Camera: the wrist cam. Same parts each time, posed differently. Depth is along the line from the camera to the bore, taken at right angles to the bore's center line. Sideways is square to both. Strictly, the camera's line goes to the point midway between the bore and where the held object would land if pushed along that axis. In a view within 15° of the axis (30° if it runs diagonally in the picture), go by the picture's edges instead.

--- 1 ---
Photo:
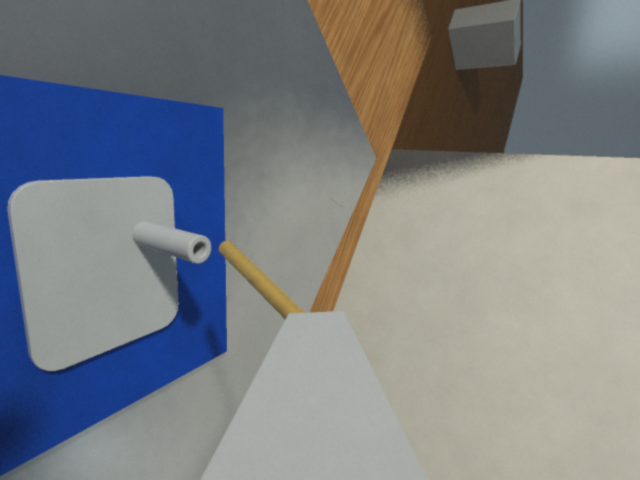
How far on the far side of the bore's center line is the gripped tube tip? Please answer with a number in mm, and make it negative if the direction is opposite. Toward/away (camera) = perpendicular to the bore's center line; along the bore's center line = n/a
+1.7
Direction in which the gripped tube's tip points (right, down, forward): [-0.65, -0.47, 0.60]
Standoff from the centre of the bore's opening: 12.4 mm

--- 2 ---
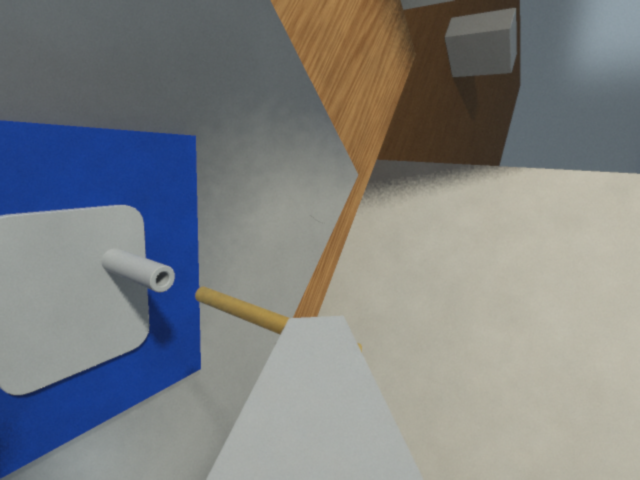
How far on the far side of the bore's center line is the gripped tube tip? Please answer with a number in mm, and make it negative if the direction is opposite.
0.0
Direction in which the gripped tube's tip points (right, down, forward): [-0.82, -0.16, 0.55]
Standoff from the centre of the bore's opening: 26.8 mm

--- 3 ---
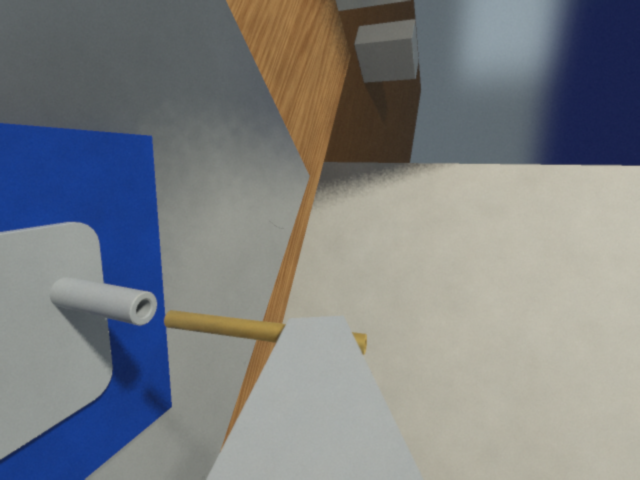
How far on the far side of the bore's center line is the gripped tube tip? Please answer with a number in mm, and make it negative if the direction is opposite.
+5.1
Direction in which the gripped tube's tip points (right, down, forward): [-0.96, -0.04, 0.28]
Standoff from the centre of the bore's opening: 8.2 mm

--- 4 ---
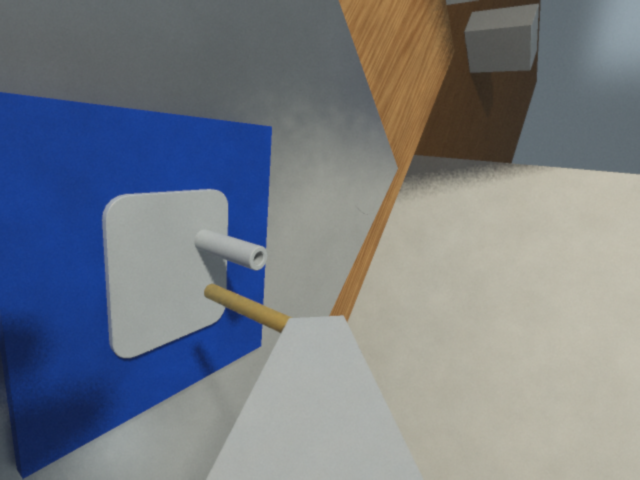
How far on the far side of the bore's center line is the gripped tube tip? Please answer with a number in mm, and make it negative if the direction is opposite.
-25.0
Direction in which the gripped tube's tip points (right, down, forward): [-0.77, -0.17, 0.61]
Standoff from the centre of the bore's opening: 3.7 mm

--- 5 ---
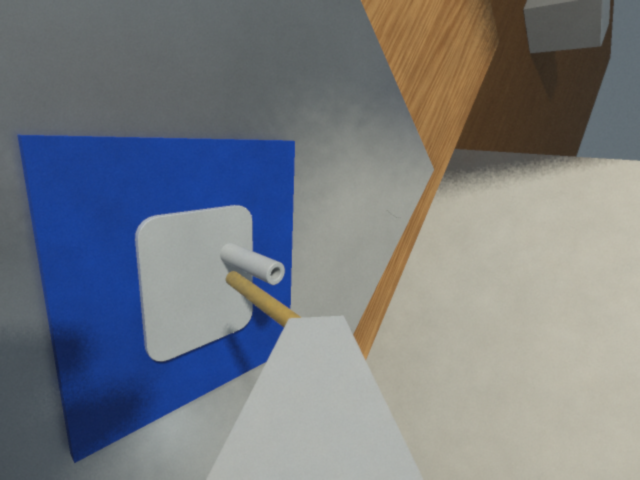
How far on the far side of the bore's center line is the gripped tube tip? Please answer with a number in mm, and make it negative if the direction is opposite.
-30.6
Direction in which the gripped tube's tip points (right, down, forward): [-0.63, -0.25, 0.73]
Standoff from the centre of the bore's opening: 6.9 mm

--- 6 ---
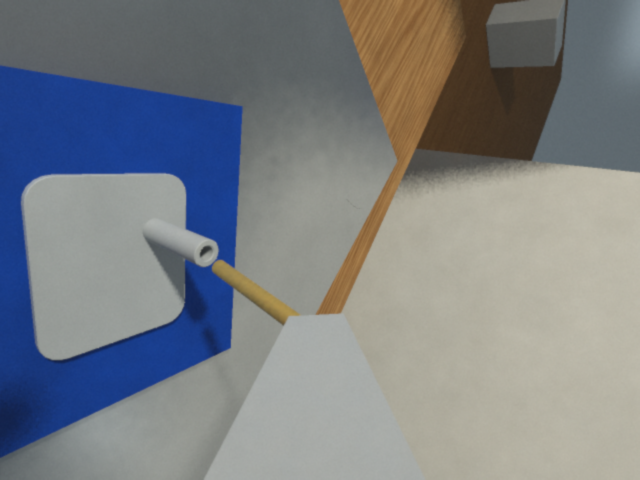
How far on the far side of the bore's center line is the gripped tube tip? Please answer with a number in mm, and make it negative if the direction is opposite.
+2.6
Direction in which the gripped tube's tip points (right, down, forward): [-0.71, -0.33, 0.62]
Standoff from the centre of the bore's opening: 7.2 mm

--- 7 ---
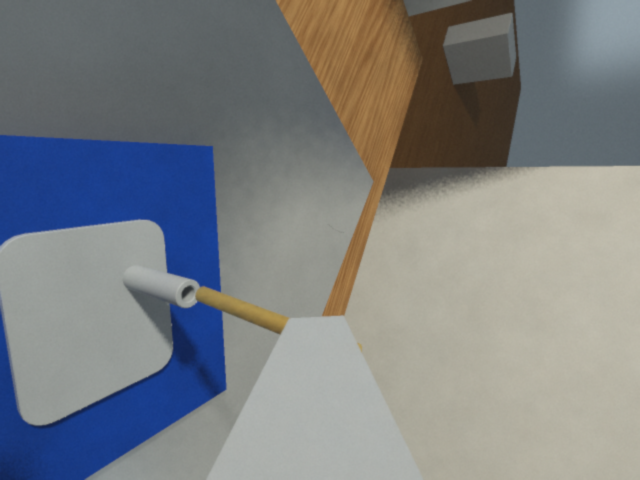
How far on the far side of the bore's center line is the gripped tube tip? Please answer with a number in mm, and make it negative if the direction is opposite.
-1.1
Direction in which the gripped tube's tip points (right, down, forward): [-0.82, -0.16, 0.55]
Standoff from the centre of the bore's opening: 9.0 mm
